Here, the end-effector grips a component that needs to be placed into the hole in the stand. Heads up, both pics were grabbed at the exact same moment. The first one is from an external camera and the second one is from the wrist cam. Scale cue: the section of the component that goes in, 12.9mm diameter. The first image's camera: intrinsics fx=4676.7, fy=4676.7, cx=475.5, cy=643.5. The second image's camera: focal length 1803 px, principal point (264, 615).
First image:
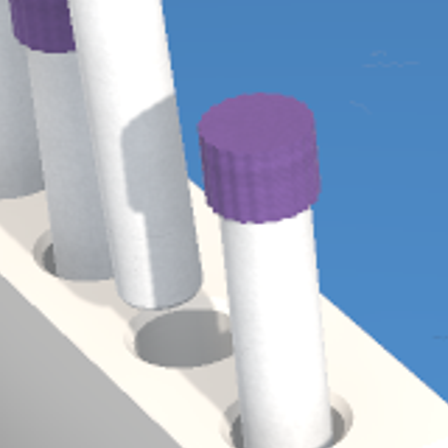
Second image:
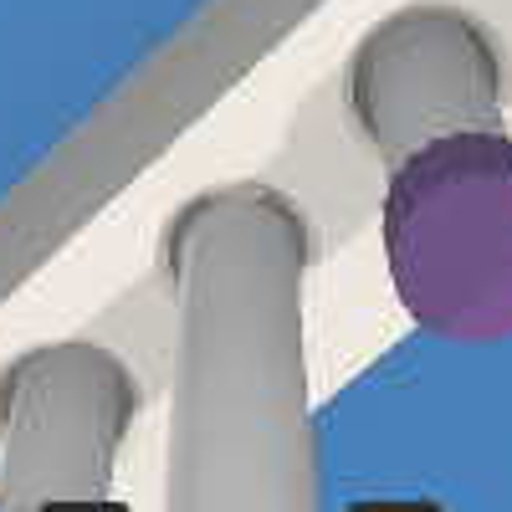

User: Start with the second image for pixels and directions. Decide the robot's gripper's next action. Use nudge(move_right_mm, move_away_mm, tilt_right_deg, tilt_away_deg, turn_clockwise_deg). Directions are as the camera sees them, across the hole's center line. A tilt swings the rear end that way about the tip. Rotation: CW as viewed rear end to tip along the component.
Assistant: nudge(-0.2, 3.5, 0, 2, 0)
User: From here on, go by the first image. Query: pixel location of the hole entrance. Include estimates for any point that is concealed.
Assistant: (188, 331)
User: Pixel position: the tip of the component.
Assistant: (160, 288)
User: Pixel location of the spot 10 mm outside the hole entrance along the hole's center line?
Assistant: (181, 274)
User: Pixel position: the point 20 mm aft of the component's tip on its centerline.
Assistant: (142, 172)
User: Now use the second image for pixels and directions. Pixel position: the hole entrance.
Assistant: (237, 258)
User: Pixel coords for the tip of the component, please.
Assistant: (239, 253)
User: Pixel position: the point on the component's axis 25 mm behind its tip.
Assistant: (239, 339)
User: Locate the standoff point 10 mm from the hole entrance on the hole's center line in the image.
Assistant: (238, 292)
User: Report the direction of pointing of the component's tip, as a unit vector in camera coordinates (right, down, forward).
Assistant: [-0.01, -0.52, 0.85]
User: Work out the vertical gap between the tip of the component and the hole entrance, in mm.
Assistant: 7.2 mm
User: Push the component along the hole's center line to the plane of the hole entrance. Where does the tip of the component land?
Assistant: (238, 229)
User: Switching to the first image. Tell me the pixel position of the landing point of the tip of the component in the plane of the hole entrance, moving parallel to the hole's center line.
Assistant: (165, 329)
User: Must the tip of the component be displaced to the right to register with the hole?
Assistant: Yes
